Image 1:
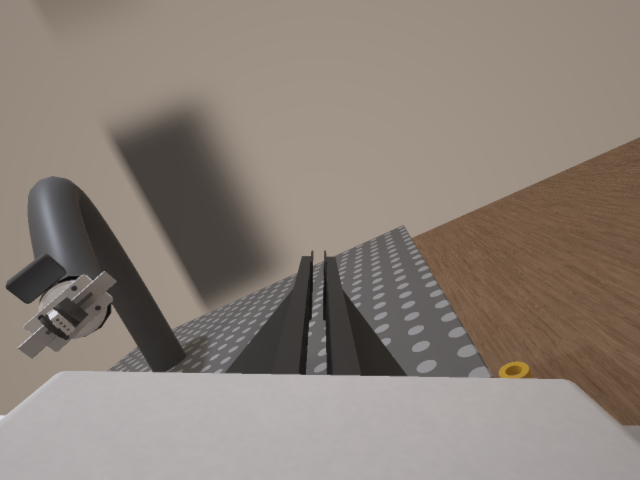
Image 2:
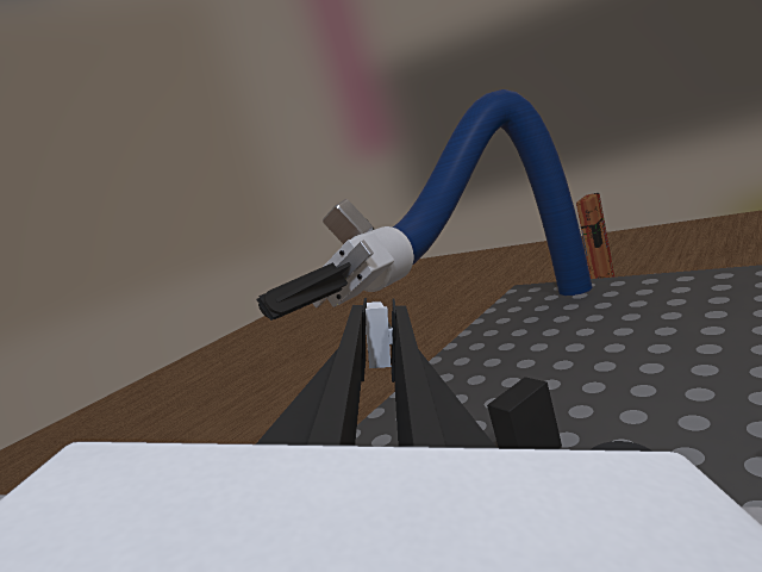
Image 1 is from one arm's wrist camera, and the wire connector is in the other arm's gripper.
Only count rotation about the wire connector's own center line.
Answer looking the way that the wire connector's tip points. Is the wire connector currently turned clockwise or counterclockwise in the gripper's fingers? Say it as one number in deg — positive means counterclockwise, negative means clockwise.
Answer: 5
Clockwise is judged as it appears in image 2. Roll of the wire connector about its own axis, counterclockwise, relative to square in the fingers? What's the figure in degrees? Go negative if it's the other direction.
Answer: 5
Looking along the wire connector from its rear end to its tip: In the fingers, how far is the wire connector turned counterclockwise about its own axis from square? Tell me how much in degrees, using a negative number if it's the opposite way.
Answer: 5
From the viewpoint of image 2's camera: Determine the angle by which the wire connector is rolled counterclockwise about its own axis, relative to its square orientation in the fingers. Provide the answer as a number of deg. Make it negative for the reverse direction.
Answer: 5
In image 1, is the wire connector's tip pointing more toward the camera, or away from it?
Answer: Toward
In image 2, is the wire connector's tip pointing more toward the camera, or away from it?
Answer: Away
